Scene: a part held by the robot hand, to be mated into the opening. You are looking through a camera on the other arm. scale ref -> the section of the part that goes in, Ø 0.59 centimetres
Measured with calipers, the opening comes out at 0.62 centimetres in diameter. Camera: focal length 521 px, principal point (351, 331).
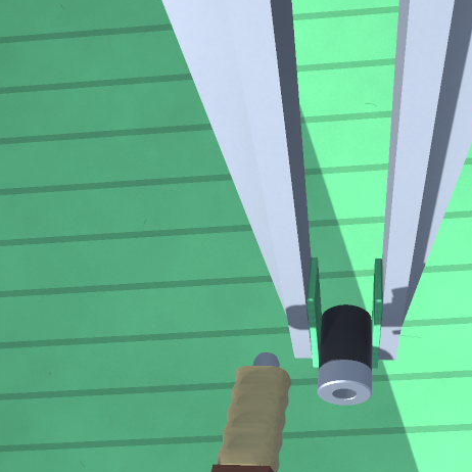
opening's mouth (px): (344, 394)
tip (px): (267, 357)
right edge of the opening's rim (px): (356, 395)
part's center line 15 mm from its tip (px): (256, 416)
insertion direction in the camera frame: [0.02, -0.84, 0.54]
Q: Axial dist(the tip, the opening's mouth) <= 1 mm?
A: yes
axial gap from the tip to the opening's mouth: 0.3 mm
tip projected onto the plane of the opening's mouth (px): (267, 356)
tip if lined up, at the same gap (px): (344, 395)
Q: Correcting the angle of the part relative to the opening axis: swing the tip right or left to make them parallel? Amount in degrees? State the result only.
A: 3° left
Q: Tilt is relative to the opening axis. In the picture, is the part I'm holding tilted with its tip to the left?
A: No
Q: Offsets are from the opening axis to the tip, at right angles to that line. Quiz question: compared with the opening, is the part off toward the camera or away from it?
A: Toward it
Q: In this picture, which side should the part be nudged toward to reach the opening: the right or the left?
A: It should be nudged toward the right.
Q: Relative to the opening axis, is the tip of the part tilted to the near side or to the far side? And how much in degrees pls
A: 1° to the far side
